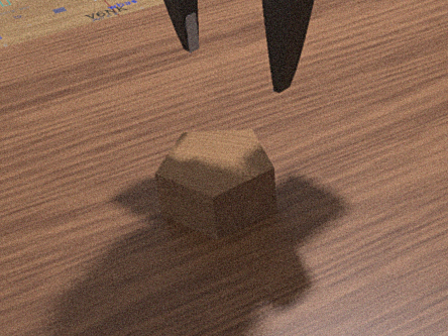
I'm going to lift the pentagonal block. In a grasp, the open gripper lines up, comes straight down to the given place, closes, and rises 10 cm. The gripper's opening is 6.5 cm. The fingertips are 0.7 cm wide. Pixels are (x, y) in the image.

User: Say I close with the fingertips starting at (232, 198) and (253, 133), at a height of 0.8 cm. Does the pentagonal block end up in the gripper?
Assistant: No.
